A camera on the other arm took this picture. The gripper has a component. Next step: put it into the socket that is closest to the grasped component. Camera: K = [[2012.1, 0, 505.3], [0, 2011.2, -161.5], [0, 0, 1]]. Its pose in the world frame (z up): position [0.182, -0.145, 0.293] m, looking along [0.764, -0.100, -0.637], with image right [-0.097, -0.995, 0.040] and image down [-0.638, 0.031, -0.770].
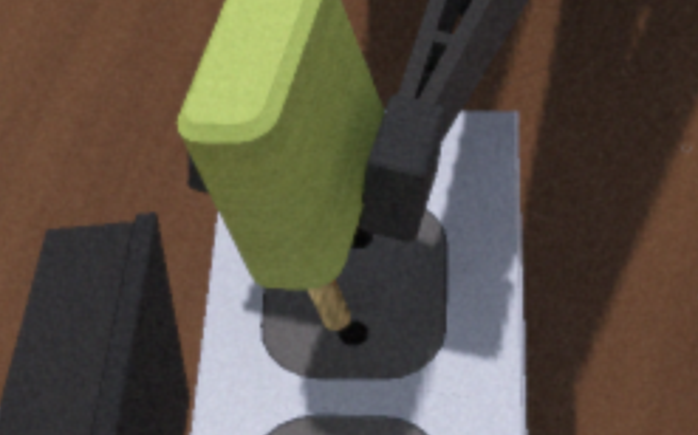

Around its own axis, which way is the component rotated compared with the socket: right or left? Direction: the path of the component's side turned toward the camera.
left
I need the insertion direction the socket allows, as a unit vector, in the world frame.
[0.00, 0.00, -1.00]
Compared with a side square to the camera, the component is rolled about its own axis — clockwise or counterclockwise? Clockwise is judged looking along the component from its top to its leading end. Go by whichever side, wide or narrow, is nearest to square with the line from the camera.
clockwise
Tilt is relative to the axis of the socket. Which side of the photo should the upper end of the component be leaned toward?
The right.
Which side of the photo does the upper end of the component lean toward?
The left.
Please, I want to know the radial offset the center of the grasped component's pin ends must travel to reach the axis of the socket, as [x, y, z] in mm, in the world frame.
[3.8, -0.5, 0.0]
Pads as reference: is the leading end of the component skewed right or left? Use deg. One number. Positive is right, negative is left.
19
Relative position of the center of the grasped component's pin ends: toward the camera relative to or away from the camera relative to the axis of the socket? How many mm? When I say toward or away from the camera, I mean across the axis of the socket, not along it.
toward, 4 mm
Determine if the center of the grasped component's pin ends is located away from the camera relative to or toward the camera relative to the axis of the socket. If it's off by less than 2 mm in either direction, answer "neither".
toward
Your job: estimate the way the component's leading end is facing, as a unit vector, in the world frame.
[-0.01, -0.26, -0.97]
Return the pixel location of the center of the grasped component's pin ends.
x=353, y=269
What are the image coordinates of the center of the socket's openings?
x=356, y=284
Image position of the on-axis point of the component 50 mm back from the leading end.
x=257, y=51
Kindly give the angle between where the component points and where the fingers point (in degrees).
96°
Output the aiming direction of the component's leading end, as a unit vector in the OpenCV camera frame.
[0.22, 0.74, 0.63]
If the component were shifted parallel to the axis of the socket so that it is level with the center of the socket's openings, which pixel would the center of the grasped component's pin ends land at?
x=354, y=303
